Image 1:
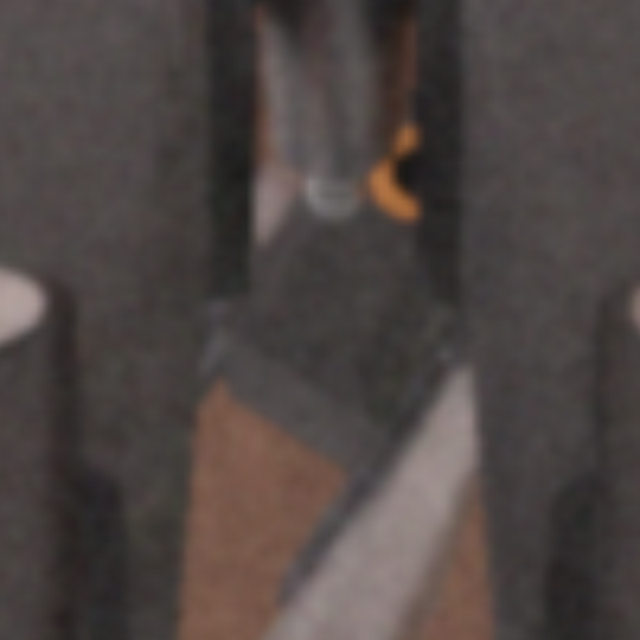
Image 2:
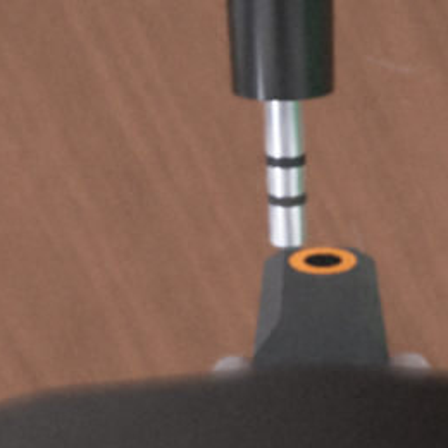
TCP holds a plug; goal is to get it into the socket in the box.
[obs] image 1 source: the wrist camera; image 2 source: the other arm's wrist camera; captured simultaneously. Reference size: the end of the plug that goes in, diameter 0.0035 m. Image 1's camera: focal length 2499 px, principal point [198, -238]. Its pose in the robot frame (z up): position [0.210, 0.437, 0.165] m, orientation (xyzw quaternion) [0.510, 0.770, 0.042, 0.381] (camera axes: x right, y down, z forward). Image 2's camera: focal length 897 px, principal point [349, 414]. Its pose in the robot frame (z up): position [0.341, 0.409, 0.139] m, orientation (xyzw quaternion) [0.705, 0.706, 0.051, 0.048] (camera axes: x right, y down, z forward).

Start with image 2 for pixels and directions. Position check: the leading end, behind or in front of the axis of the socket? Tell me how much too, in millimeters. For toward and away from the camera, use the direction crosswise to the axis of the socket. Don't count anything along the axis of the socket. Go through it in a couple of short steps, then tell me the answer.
Image 2: leading end at [289, 244], socket at [322, 260]
Image 1: leading end at [334, 197], socket at [417, 173]
Let g be the gap along the axis, d the offset away from image 2's camera, and s the offset to the right in image 2
s ≈ -3.3 mm
In image 2 it looks 1.5 mm out along the axis: 0.93 g + 0.38 d + 0.01 s = 1.5
In image 1 it looks -2.1 mm out along the axis: 0.36 g + 0.84 d - 0.41 s = -2.1
Solving: g = 4.0 mm, d = -5.8 mm
Answer: 5.8 mm in front
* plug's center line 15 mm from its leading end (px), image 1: [334, 111]
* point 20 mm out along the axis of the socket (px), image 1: [426, 57]
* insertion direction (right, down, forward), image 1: [0.05, 0.51, 0.86]
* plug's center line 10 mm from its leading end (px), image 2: [285, 137]
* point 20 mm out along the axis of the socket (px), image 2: [319, 52]
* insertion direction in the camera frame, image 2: [0.00, 0.85, 0.53]
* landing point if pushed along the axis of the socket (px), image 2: [290, 284]
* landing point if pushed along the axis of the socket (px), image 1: [334, 217]

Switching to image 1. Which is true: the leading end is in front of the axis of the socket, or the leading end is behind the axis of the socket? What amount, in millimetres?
3.6 mm in front
